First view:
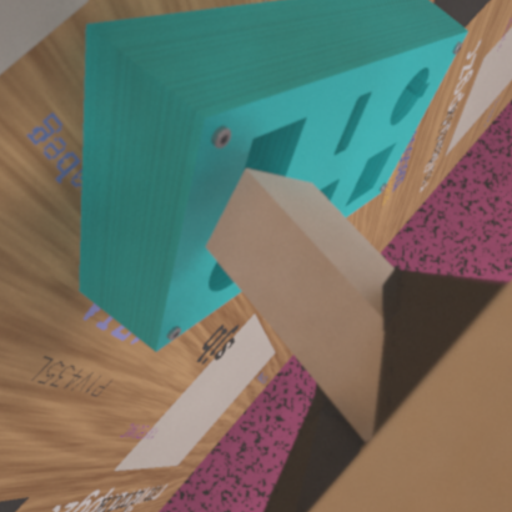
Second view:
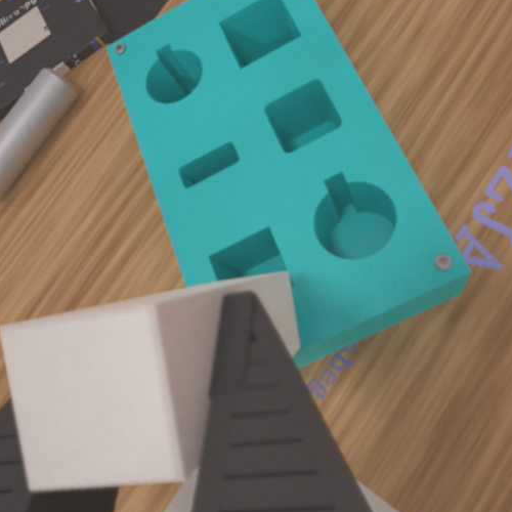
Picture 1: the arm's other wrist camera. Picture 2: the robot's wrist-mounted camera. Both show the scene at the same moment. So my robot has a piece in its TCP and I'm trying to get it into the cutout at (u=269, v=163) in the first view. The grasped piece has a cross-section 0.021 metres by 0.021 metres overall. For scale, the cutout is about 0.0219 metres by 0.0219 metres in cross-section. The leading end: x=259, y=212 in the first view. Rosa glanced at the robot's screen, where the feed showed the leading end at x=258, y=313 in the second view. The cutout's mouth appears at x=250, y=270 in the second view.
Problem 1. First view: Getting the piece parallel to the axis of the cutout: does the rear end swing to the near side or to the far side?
Far side
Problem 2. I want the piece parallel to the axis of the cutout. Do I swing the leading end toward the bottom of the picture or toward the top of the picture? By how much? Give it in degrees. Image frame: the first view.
8° down
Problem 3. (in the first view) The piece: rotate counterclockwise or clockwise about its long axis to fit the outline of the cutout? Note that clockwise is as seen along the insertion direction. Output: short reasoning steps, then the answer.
Across its leading end, its midline runs from x=241, y=245 to x=278, y=176
Matched to the cutout, that would run from x=251, y=244 to x=267, y=176
So it's rolled about 18° clockwise
=> Counterclockwise
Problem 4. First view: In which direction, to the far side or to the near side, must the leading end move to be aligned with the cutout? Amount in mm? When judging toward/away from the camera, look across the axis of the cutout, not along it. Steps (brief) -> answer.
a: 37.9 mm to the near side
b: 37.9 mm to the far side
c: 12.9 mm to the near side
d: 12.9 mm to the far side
The first view: leading end at x=259, y=212, cutout at x=269, y=163
The second view: leading end at x=258, y=313, cutout at x=250, y=270
Let g be the gap along the axis, d the offset away from the first view's camera, and s the offset downward in the first view
s ≈ 10.9 mm
In the first view it looks 4.2 mm out along the axis: 0.92 g + 0.39 d - 0.02 s = 4.2
In the second view it looks 8.1 mm across the axis (down is positive): -0.93 d - 0.36 s = 8.1
Solving: g = 10.3 mm, d = -12.9 mm
=> d
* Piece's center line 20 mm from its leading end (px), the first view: x=309, y=269
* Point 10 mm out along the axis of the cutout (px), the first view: x=300, y=187
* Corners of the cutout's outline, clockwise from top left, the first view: x=252, y=138, x=307, y=116, x=283, y=183, x=232, y=210
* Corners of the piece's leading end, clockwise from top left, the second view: x=218, y=283, x=286, y=273, x=298, y=344, x=230, y=352
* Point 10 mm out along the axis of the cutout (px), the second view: x=237, y=261
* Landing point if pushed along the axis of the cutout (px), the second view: x=269, y=319
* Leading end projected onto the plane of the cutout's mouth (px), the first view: x=225, y=185
